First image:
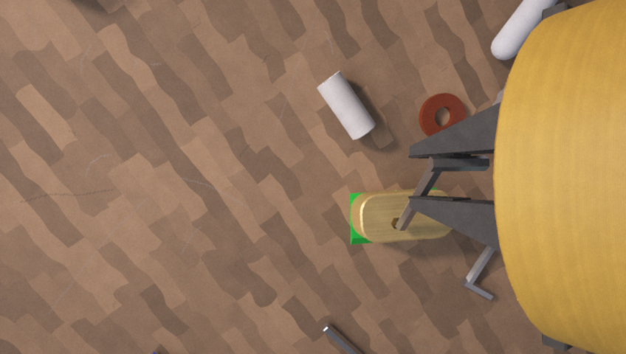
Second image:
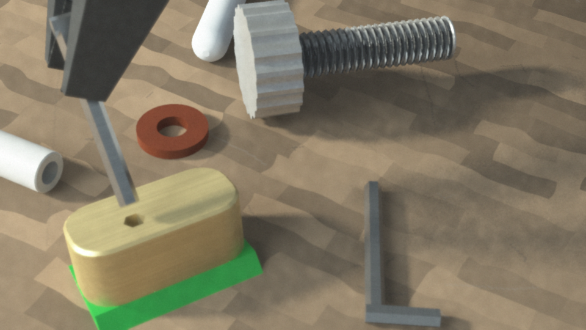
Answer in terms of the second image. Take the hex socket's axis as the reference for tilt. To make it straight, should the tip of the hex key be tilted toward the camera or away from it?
The tip should be tilted 33° away from the camera.

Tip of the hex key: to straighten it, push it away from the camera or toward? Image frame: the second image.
Away

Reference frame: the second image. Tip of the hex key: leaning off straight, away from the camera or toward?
Toward

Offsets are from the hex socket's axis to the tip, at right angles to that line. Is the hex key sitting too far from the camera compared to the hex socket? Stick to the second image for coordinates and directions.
No

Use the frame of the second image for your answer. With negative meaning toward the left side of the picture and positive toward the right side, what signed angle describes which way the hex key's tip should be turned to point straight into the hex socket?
-9°

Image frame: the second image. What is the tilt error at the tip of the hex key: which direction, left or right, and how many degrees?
Right, 9°

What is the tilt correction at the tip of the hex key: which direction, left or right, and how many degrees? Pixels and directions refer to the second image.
Left, 9°
